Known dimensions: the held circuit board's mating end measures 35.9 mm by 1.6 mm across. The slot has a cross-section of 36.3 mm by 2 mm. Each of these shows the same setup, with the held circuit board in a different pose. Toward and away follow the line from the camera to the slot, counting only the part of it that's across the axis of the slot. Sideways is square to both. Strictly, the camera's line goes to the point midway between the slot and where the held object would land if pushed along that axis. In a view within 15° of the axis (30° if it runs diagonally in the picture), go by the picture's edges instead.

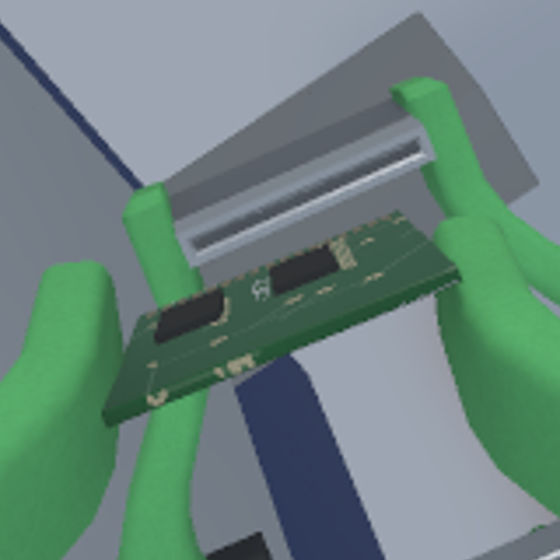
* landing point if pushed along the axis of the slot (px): [251, 219]
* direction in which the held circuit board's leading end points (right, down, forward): [-0.04, 0.01, 1.00]

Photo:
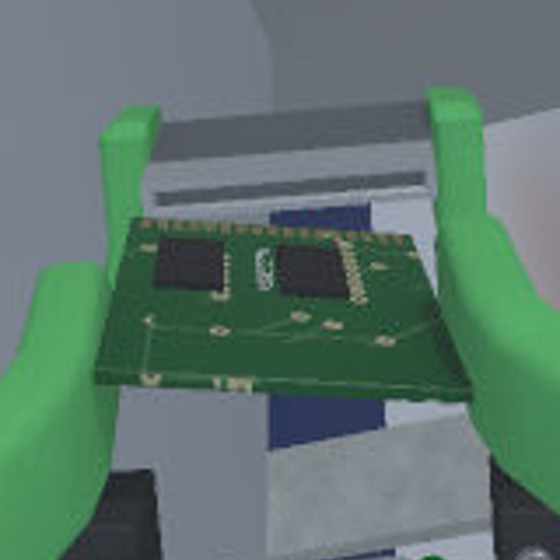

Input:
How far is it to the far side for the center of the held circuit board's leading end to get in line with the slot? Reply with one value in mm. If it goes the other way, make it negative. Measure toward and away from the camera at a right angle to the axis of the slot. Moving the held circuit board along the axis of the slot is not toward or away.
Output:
-1.9
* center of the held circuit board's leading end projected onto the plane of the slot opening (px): [274, 202]
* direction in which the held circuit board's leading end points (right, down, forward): [-0.05, -0.18, 0.98]

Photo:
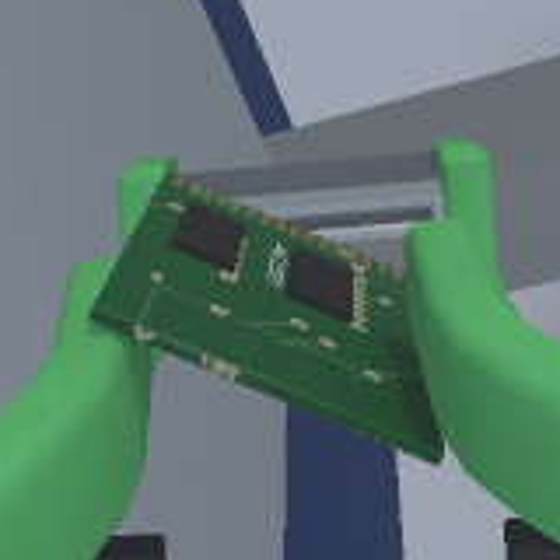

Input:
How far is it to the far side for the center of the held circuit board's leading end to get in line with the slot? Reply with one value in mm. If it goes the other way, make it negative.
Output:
+3.1
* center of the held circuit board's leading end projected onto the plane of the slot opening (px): [297, 203]
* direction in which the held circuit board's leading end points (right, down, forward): [0.05, -0.18, 0.98]

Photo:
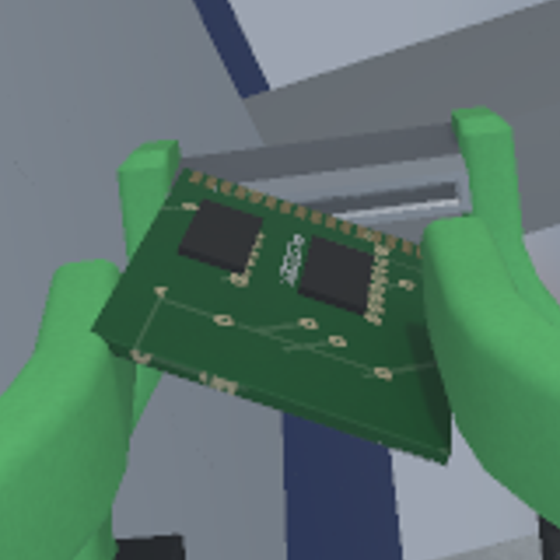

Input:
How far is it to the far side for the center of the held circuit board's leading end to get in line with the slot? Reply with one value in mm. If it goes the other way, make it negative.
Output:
-0.1
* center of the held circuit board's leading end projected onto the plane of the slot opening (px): [315, 211]
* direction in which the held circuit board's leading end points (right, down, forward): [0.11, -0.25, 0.96]

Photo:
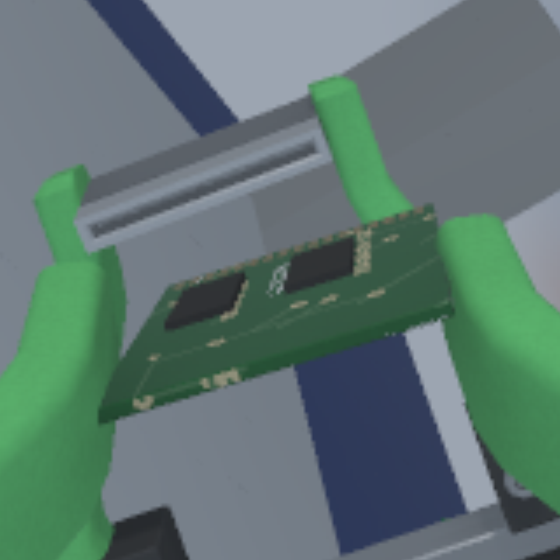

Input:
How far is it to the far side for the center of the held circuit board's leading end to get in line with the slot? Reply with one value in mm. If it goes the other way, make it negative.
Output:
+0.6
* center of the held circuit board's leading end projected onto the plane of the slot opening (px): [291, 184]
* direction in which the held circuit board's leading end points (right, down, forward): [0.07, -0.07, 0.99]

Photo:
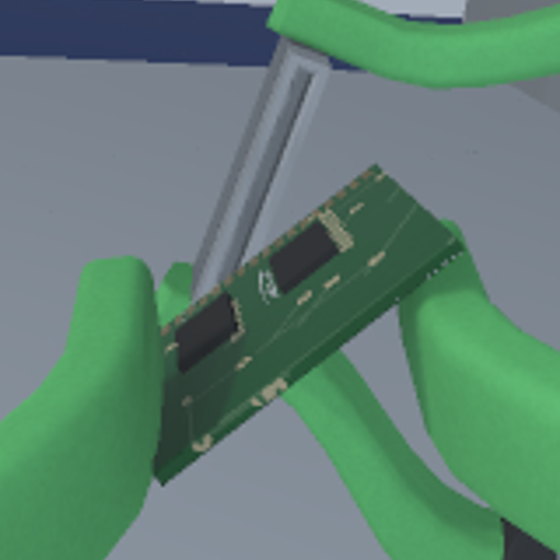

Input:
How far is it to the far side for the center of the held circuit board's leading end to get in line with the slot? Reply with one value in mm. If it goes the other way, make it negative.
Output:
-5.3
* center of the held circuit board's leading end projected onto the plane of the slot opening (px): [266, 236]
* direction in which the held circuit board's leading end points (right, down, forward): [-0.11, -0.06, 0.99]

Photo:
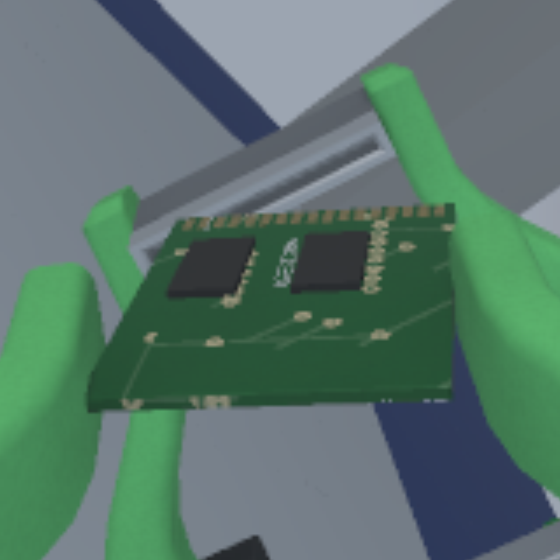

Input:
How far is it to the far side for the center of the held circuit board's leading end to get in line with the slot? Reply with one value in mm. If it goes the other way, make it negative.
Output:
+2.4
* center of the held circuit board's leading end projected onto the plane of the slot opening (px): [307, 179]
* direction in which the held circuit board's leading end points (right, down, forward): [0.12, -0.25, 0.96]

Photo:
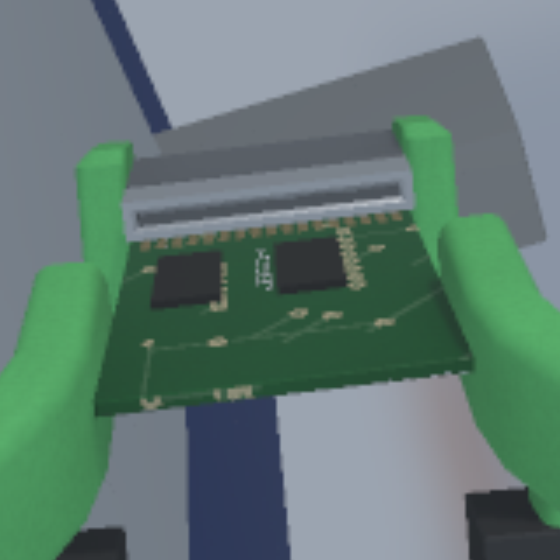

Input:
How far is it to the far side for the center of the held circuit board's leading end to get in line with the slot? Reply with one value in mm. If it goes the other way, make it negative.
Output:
0.0
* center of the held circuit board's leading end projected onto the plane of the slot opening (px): [269, 206]
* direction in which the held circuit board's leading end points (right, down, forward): [-0.05, -0.18, 0.98]
